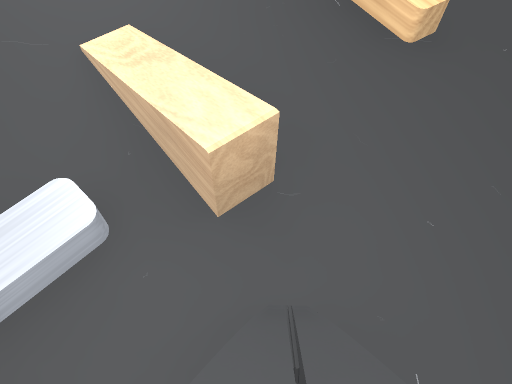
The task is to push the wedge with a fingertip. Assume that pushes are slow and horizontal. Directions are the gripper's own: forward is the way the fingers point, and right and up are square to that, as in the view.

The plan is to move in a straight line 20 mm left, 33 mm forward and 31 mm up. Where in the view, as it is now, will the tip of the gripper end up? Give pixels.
(230, 184)

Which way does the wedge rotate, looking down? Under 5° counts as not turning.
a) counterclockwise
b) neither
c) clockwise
b
